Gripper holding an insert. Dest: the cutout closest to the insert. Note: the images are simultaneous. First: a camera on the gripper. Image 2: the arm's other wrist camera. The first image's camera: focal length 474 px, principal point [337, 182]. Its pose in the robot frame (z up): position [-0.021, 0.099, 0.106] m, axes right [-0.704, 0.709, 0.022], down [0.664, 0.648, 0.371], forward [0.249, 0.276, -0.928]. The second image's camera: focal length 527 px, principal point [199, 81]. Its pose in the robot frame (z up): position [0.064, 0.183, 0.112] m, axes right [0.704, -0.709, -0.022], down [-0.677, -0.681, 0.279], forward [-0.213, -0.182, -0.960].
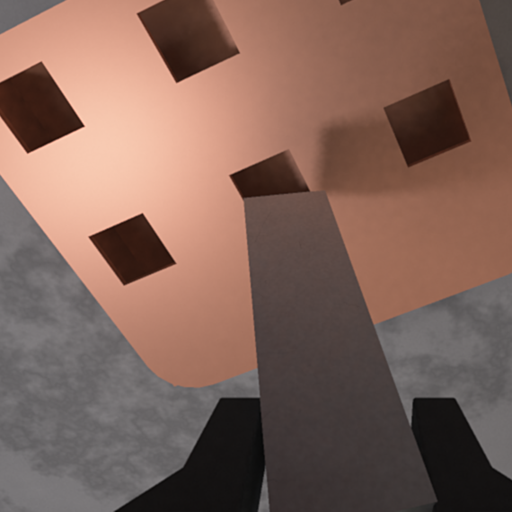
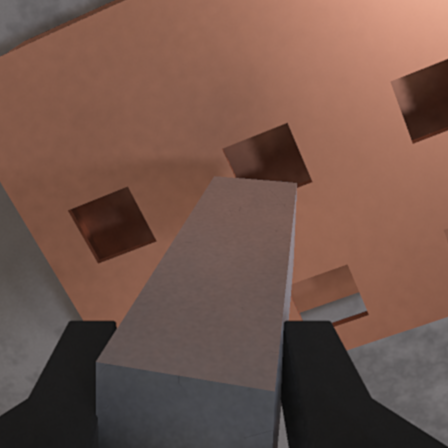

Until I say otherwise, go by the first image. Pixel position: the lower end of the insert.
[286, 227]
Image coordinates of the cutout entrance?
[273, 190]
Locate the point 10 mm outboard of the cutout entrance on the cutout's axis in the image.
[270, 204]
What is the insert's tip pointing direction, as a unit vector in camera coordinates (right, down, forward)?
[-0.21, -0.51, 0.84]
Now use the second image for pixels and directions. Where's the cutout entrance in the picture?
[267, 165]
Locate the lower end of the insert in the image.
[253, 219]
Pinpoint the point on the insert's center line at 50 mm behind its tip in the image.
[214, 349]
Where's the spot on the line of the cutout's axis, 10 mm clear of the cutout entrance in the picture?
[271, 182]
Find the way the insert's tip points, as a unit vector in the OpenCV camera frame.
[0.21, -0.11, 0.97]
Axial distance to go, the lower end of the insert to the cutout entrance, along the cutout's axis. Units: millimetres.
26 mm
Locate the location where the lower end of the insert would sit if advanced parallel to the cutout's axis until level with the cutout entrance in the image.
[246, 169]
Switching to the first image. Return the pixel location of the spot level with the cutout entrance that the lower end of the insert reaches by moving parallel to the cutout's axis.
[293, 186]
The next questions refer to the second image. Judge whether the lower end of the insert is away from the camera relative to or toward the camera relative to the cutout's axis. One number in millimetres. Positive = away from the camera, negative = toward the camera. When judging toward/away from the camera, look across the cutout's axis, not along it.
0
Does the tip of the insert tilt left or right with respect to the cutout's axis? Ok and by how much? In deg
Right, 9 degrees
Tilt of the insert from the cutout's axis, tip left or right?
Right
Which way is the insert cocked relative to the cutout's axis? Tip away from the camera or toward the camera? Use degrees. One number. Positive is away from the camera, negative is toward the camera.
11
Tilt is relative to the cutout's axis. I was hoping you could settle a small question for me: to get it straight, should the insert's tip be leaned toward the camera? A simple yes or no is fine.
Yes
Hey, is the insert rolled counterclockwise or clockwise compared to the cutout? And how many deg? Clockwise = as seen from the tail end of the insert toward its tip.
Clockwise, 24 degrees
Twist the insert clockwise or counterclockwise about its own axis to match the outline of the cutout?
Counterclockwise
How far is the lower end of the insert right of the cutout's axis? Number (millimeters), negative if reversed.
-6
